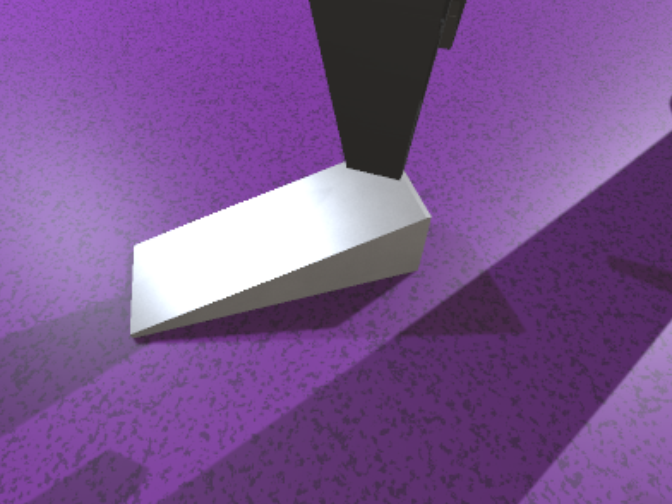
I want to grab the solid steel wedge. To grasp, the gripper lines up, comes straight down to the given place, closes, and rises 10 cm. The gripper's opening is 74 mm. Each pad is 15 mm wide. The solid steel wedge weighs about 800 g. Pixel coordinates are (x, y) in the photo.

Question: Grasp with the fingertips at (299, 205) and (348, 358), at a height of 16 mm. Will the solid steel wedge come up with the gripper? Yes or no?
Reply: No
